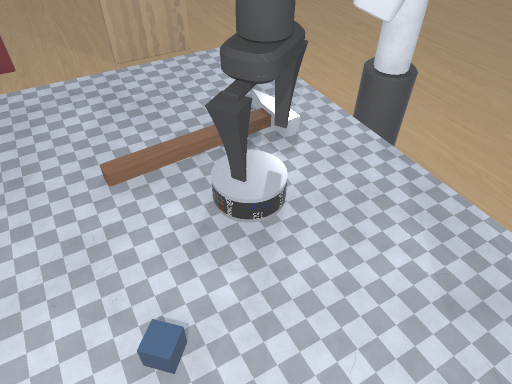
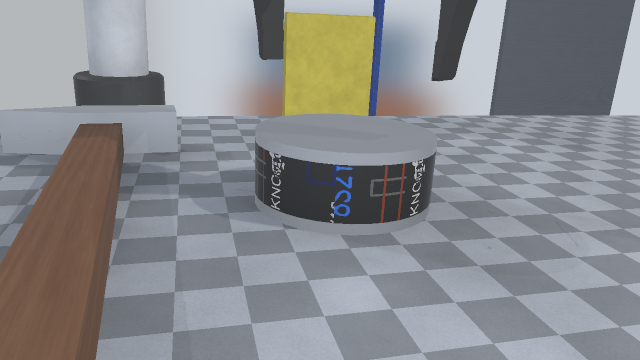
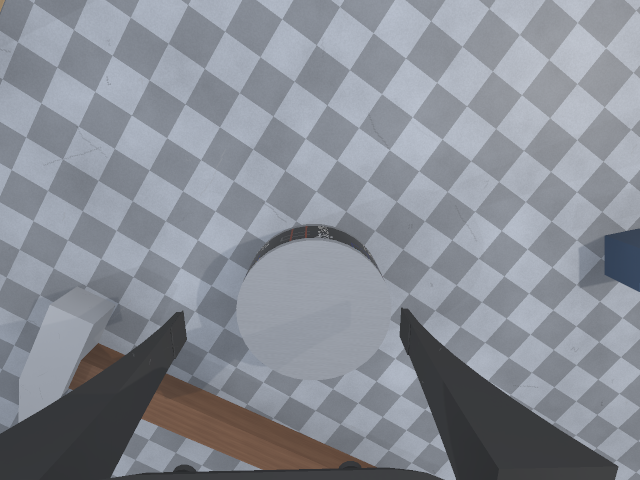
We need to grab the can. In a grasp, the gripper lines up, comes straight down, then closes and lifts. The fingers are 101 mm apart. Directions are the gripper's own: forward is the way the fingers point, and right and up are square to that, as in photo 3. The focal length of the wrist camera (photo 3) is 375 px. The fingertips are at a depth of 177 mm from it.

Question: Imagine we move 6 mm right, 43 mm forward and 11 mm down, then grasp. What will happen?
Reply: It's held firmly, and lifts cleanly.

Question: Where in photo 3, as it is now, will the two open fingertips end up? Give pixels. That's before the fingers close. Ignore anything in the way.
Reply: (221, 304) and (393, 302)

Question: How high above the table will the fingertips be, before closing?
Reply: 19 mm

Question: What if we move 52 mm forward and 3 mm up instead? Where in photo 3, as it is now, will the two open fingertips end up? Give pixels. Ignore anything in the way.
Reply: (213, 277) and (381, 274)

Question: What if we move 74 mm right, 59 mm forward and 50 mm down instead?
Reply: (335, 345) and (486, 343)
